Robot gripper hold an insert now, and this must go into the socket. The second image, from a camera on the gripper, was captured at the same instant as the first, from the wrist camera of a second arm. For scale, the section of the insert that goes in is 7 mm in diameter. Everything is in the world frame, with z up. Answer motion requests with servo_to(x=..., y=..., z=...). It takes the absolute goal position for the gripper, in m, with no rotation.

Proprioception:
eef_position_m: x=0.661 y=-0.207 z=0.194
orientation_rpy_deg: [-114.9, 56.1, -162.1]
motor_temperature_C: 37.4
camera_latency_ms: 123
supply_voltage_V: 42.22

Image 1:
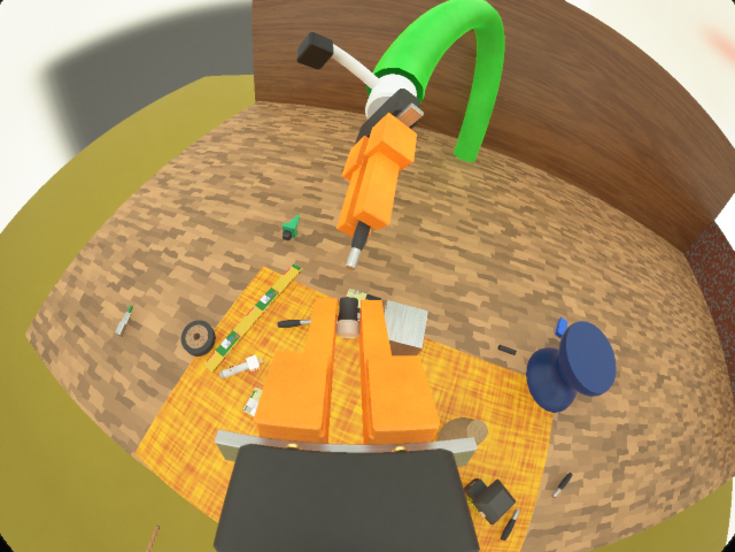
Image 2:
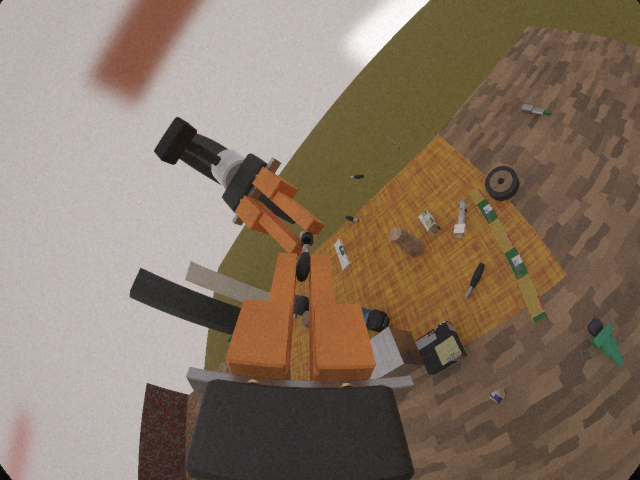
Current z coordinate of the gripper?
0.194
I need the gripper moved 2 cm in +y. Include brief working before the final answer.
Now at x=0.661 y=-0.207 z=0.194
Move by x=0.000 y=0.020 z=0.000
x: 0.661 + 0.000 = 0.661
y: -0.207 + 0.020 = -0.187
z: 0.194 + 0.000 = 0.194
Answer: servo_to(x=0.661, y=-0.187, z=0.194)
